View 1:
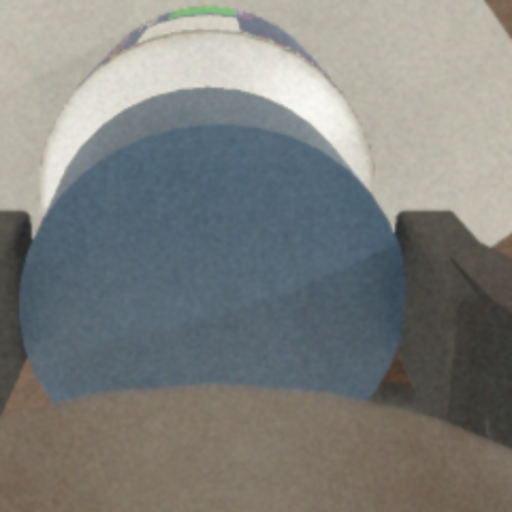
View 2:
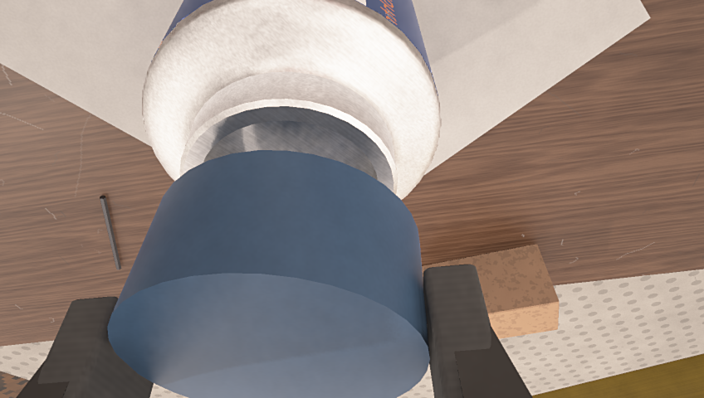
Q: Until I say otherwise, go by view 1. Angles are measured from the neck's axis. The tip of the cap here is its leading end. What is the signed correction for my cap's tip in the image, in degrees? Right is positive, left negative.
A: 3°

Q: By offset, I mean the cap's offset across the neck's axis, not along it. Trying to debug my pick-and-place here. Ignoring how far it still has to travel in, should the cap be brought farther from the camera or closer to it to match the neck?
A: Farther

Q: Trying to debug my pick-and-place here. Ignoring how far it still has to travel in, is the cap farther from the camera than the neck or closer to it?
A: Closer

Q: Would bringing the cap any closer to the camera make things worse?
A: Yes
